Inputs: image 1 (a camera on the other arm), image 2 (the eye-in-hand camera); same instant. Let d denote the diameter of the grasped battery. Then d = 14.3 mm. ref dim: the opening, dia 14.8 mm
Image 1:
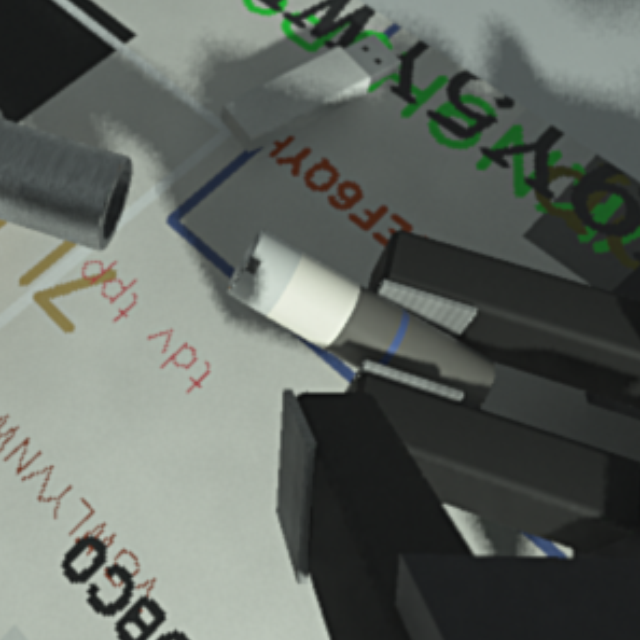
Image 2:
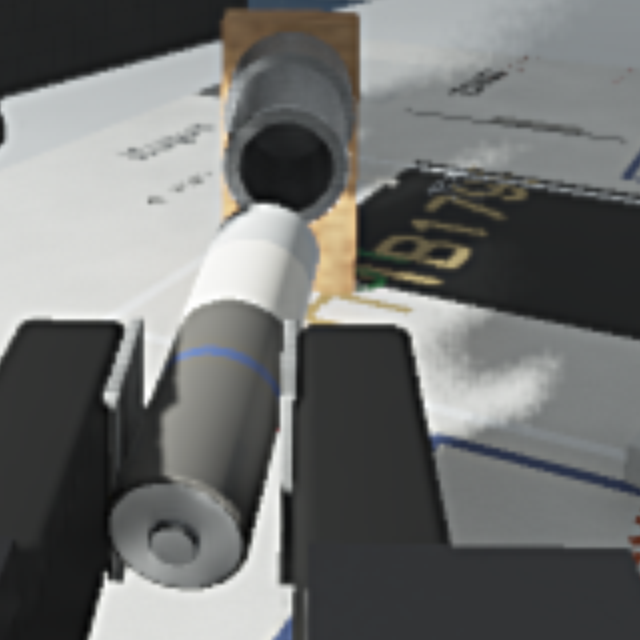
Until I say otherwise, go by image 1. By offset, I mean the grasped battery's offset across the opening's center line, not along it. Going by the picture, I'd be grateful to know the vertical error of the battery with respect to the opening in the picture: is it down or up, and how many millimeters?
Down, 3.1 mm
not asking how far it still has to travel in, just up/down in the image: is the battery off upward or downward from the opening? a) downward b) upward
a
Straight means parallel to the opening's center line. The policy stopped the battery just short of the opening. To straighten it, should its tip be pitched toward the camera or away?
Its tip should be pitched away from the camera.
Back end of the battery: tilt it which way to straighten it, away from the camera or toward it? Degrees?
Toward the camera, 6.4°
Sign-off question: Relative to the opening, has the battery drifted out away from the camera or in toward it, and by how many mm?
Out away from the camera, 1.4 mm
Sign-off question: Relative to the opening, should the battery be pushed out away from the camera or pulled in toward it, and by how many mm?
In toward the camera, 1.4 mm
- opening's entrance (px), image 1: (116, 204)
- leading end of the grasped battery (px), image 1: (243, 260)
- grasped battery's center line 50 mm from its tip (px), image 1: (473, 393)
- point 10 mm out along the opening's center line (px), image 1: (163, 219)
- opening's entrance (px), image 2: (286, 168)
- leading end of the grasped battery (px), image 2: (267, 249)
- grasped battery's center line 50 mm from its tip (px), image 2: (175, 537)
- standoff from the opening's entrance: 27.3 mm
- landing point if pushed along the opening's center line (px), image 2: (273, 184)
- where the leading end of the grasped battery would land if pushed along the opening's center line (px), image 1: (113, 219)
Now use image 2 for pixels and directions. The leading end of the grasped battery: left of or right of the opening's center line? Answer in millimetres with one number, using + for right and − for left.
-1.8
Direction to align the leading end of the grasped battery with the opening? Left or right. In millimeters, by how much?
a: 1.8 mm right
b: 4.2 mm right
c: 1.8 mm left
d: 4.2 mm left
a
